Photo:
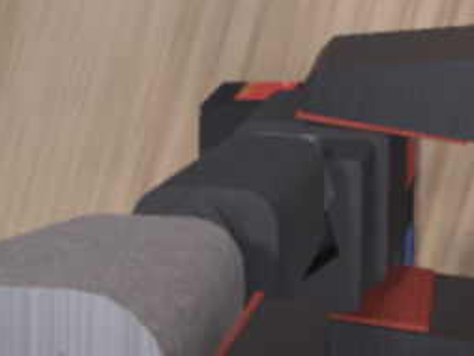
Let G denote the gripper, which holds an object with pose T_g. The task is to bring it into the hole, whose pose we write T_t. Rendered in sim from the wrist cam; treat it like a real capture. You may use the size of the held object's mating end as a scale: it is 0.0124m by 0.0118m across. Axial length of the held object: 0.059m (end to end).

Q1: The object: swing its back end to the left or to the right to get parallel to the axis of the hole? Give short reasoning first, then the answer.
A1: Tip at [288, 175]
30 mm back along its center line: [171, 306]
If it were straight, that would be at [192, 305]
The difference has a component of 20.6 px to the left
At about 10.25 px/mm, that's 20.6 / 10.25 = 2.0 mm
Its back end leans asin(2.0 / 30) = 4° that way, so its tip points to the right
So: right
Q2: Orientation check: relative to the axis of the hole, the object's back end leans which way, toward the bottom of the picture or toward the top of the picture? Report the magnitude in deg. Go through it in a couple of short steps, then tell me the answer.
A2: Tip at [288, 175]
30 mm back along its center line: [171, 306]
If it were straight, that would be at [192, 305]
The difference has a component of 1.1 px toward the bottom of the picture
At about 10.44 px/mm, that's 1.1 / 10.44 = 0.1 mm
Its back end leans asin(0.1 / 30) = 0° that way
So: 0 degrees
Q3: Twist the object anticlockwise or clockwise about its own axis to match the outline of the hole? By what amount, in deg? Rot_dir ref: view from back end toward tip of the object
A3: 0 degrees
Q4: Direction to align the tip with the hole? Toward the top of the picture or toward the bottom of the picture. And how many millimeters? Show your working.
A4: Tip at [288, 175], hole at [287, 237]
Gap along the axis ≈ 2.5 mm
Pushed straight in, it lands at [294, 167]
Its miss has a component of 70.5 px toward the top of the picture
Scale that way ≈ 7.98 px/mm
Offset = 70.5 / 7.98 = 8.8 mm
So: down, 8.8 mm
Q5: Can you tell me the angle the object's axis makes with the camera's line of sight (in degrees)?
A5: 30 degrees
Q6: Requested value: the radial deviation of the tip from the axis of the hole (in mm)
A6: 8.9 mm
